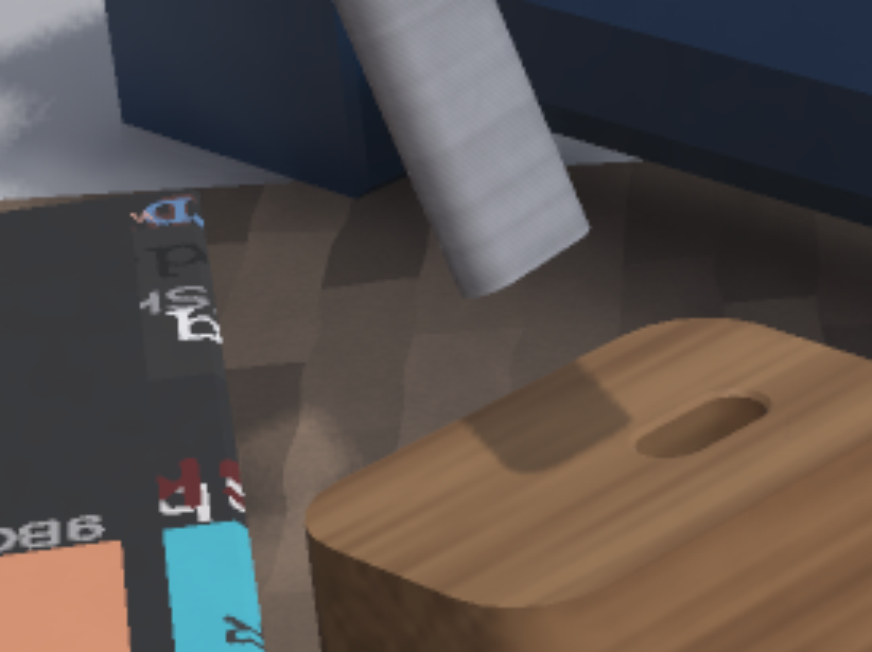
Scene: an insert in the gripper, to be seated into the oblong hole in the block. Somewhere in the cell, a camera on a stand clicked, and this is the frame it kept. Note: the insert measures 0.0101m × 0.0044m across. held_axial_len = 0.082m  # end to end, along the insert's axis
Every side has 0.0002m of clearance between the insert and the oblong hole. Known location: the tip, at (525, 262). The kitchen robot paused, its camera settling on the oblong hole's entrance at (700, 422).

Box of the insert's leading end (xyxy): [461, 226, 589, 298]
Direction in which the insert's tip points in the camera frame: [0.38, 0.86, 0.35]
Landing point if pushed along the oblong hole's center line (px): (547, 494)
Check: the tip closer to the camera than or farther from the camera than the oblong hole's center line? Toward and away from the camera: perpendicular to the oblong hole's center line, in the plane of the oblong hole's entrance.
Closer
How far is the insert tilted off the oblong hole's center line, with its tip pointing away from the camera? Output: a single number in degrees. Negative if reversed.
-8.9
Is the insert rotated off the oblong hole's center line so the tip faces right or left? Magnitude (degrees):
17.4° right
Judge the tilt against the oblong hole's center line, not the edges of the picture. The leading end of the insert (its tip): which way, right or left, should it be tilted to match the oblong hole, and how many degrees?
Left, 17.4°
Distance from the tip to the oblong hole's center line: 13 mm
